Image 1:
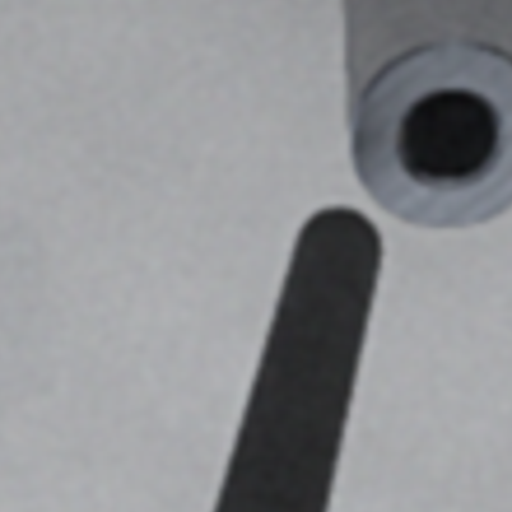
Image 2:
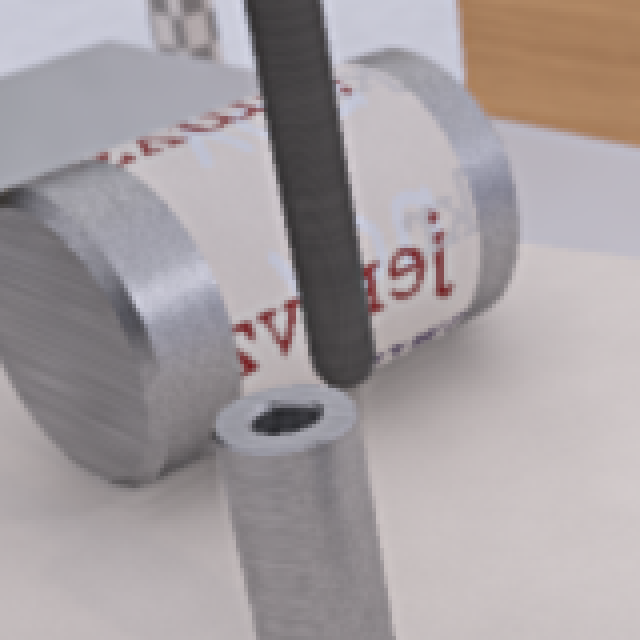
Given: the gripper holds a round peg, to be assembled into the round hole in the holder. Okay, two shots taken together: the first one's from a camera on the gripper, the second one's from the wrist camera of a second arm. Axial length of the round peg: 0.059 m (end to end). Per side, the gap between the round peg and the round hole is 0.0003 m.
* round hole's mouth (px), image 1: x=450, y=140
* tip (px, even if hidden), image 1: x=343, y=231
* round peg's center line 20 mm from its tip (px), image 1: x=307, y=369
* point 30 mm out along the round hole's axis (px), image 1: x=480, y=366
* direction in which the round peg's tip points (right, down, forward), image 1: [0.14, -0.63, 0.77]
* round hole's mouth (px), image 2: x=284, y=416
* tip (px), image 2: x=347, y=383
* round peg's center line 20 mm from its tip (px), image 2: x=315, y=192
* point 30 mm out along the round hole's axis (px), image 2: x=227, y=116
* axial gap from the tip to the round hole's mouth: 5.3 mm
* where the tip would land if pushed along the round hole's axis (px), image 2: x=355, y=432
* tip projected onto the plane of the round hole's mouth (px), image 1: x=342, y=196
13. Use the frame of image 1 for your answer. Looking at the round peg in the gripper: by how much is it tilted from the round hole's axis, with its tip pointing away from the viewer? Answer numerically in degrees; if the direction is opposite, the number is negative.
4
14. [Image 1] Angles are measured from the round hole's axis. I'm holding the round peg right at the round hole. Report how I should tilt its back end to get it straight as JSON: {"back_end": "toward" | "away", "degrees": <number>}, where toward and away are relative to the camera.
{"back_end": "away", "degrees": 4}
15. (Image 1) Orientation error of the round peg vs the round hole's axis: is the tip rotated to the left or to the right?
right
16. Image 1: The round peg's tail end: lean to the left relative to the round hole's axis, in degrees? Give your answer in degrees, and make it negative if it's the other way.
7
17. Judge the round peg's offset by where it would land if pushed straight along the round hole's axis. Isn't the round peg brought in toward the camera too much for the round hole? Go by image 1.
No
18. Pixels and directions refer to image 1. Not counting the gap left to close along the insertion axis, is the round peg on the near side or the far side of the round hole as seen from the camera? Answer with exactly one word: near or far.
far
